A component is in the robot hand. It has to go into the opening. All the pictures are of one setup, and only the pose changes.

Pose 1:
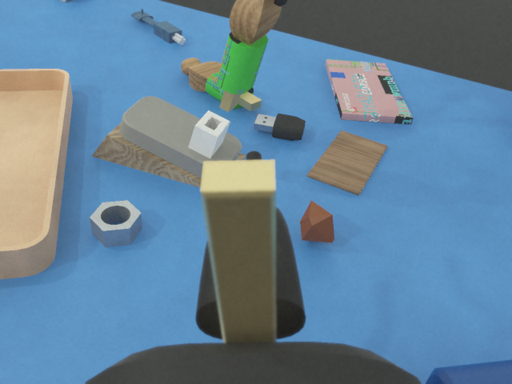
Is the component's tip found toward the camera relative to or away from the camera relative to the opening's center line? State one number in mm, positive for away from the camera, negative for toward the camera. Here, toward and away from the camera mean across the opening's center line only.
2.4
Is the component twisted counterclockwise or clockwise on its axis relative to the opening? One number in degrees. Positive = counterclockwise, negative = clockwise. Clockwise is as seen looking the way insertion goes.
-7.7

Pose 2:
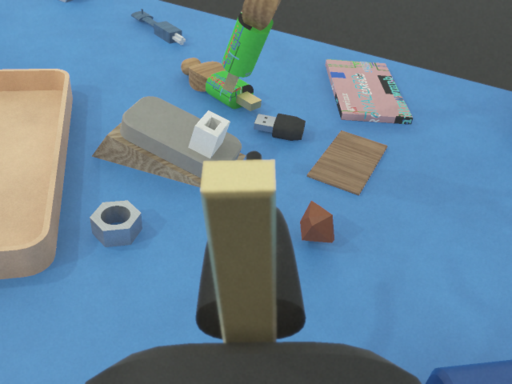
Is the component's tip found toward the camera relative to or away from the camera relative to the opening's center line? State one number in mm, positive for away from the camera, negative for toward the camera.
9.8
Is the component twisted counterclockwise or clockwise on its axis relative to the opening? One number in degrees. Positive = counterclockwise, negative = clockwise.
7.3

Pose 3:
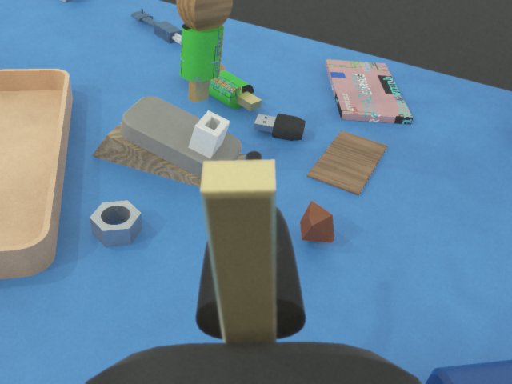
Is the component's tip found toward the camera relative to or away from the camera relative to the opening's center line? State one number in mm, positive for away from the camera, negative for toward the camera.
13.7
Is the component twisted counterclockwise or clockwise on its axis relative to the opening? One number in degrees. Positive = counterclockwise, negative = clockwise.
-27.5

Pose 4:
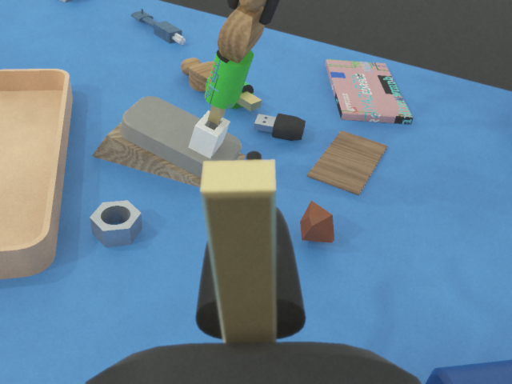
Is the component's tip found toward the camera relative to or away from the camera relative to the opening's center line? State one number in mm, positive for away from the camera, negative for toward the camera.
2.8
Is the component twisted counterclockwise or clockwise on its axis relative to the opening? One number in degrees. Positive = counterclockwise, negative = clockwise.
0.0

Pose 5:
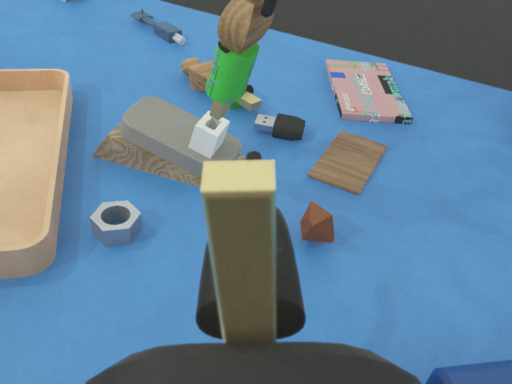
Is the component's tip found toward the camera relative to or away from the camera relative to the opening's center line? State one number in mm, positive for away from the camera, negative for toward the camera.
-6.7
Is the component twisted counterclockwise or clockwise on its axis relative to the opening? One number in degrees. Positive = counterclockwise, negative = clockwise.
-8.9

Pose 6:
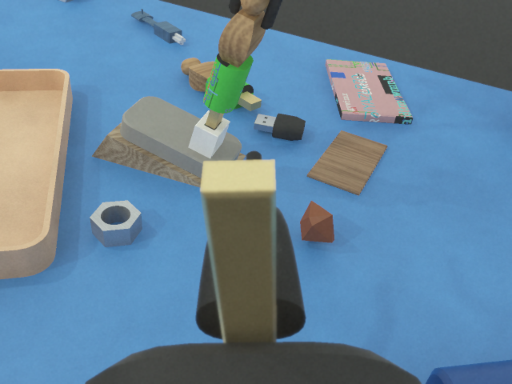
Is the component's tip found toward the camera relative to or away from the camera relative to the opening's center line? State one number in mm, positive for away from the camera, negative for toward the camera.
0.0
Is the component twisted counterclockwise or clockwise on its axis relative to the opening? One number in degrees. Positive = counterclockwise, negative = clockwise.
0.0

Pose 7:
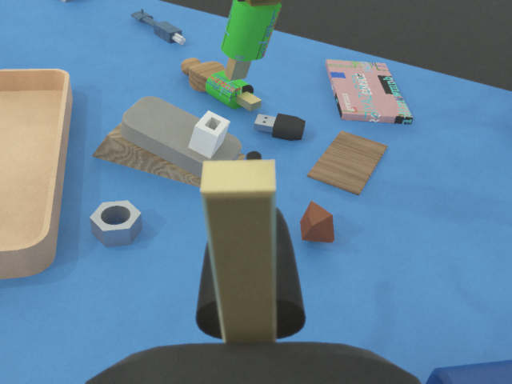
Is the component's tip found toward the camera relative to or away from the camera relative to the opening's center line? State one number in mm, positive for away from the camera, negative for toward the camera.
-1.0
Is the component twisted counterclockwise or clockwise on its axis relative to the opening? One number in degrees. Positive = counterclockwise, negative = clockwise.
-32.7

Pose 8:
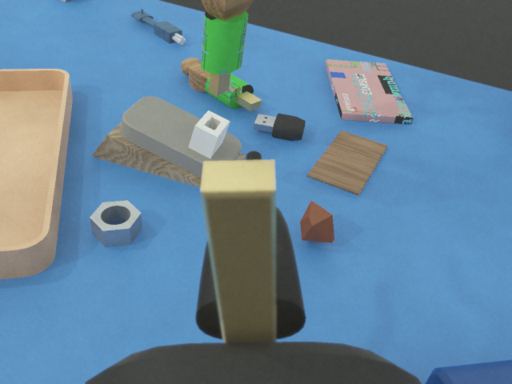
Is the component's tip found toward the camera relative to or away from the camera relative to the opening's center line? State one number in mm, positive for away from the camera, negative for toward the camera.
1.2
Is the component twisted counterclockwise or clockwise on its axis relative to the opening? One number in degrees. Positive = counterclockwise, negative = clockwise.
-15.5
